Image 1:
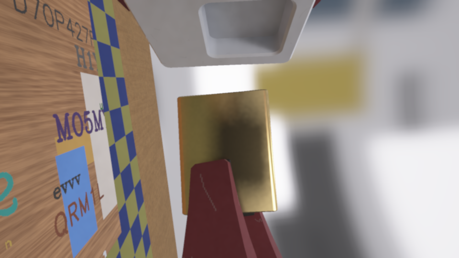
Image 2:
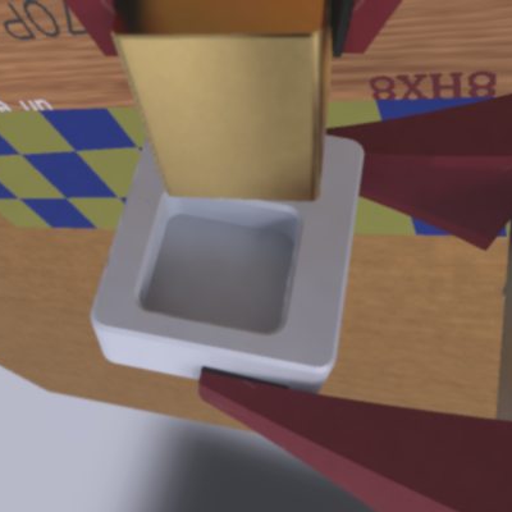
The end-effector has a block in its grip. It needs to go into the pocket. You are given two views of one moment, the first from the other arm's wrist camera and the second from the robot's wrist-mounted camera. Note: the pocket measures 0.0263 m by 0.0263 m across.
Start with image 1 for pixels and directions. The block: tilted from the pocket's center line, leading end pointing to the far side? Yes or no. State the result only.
No
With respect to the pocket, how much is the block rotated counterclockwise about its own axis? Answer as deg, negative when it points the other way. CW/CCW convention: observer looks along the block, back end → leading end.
3.4
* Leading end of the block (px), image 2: (249, 137)
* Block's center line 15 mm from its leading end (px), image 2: (239, 60)
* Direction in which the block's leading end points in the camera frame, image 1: [-0.06, -0.99, 0.10]
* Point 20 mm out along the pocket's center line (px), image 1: (248, 90)
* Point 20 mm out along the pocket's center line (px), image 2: (225, 190)
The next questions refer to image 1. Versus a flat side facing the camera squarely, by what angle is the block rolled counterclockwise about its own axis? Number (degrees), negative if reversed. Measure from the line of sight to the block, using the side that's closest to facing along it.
4.7
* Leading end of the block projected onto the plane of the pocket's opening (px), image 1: (223, 30)
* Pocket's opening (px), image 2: (221, 256)
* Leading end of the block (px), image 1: (225, 102)
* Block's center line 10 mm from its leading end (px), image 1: (227, 135)
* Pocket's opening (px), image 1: (245, 33)
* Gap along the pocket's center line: 24.5 mm
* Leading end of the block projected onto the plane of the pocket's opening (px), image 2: (240, 227)
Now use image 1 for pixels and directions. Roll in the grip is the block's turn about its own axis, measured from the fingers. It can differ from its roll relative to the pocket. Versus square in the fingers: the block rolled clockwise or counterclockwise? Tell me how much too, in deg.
7.5° clockwise
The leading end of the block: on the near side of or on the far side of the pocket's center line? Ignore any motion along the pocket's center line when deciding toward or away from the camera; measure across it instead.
Near side
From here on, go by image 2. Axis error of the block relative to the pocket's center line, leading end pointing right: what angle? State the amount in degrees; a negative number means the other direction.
9.3
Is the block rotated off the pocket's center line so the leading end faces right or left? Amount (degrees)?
9.3° right
